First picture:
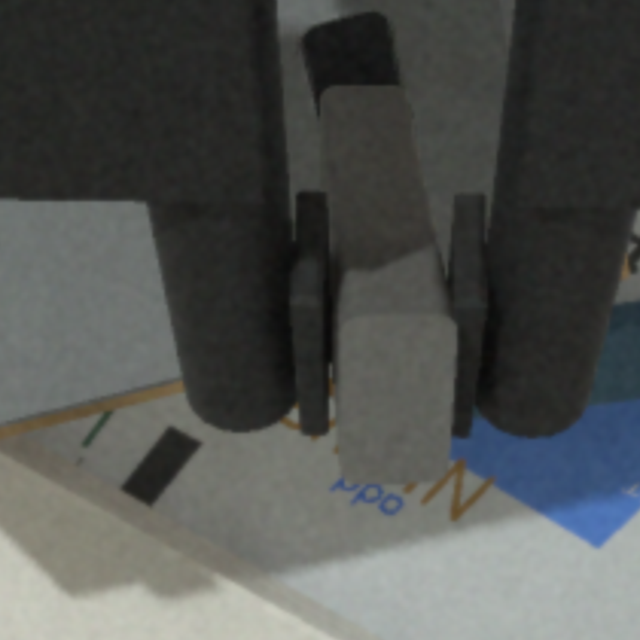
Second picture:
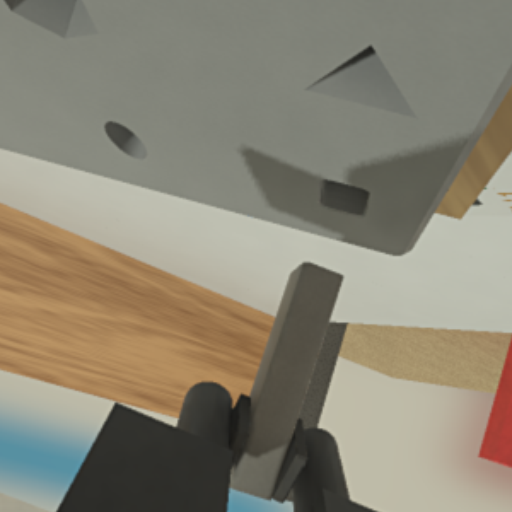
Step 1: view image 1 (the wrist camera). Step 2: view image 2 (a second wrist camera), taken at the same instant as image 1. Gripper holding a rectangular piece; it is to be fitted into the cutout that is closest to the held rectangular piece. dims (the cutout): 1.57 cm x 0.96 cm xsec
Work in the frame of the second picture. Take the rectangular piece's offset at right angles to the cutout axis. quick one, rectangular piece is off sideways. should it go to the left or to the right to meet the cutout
to the right
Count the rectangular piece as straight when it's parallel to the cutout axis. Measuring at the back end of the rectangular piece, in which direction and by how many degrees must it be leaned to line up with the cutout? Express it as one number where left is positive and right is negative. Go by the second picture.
-2°
